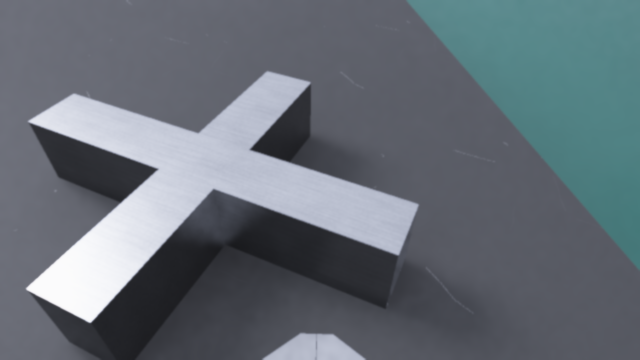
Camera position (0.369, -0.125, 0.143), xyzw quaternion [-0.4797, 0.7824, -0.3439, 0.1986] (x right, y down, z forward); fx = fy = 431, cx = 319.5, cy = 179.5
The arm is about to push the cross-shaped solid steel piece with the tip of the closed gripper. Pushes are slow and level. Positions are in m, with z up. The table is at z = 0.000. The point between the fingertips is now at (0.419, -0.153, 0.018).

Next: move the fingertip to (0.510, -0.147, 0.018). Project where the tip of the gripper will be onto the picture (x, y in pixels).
(207, 175)

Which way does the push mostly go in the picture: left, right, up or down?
up

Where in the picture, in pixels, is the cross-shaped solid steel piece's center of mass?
(211, 189)

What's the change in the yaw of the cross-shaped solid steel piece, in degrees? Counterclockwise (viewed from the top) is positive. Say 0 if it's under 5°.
0

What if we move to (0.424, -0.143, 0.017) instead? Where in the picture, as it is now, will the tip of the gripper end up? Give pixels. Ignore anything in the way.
(279, 357)

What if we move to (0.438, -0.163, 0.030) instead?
(317, 269)
